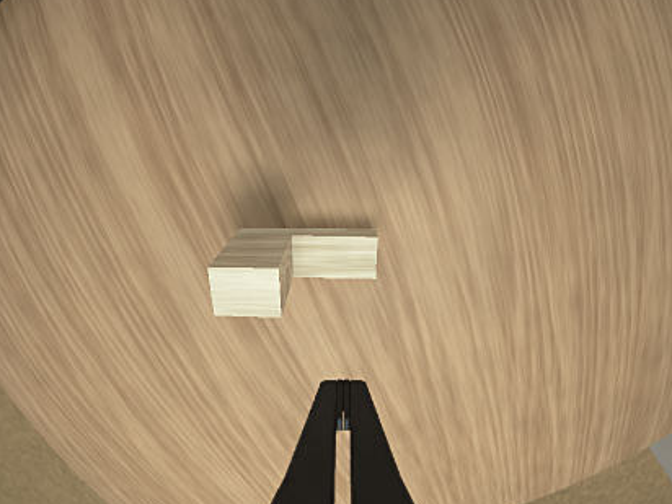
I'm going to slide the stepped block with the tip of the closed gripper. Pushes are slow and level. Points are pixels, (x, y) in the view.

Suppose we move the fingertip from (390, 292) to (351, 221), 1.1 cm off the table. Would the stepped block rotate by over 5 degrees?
Yes
